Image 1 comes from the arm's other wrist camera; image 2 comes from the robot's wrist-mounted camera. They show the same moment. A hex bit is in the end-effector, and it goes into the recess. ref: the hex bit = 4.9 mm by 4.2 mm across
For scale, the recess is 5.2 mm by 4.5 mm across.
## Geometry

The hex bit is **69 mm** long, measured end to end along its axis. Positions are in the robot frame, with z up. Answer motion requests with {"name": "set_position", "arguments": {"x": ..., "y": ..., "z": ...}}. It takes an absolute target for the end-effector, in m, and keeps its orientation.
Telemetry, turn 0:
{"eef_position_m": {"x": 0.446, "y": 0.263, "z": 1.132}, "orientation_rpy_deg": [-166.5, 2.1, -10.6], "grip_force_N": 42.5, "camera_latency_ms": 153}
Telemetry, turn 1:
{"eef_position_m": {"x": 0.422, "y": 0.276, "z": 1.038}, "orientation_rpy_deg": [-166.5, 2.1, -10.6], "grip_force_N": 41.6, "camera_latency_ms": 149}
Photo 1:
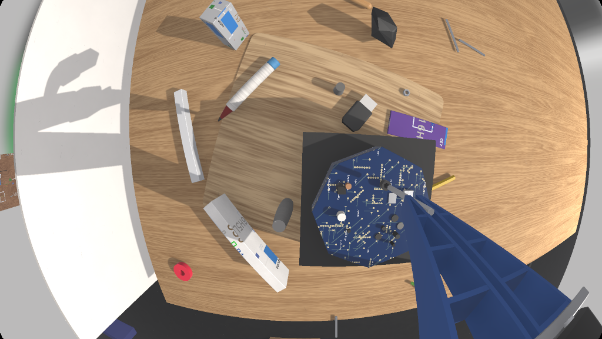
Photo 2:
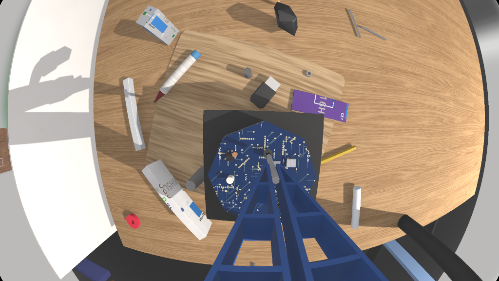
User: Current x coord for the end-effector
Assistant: 0.422 m
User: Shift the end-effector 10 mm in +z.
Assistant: {"name": "set_position", "arguments": {"x": 0.422, "y": 0.276, "z": 1.048}}
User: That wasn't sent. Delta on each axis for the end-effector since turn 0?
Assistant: {"x": -0.024, "y": 0.013, "z": -0.094}
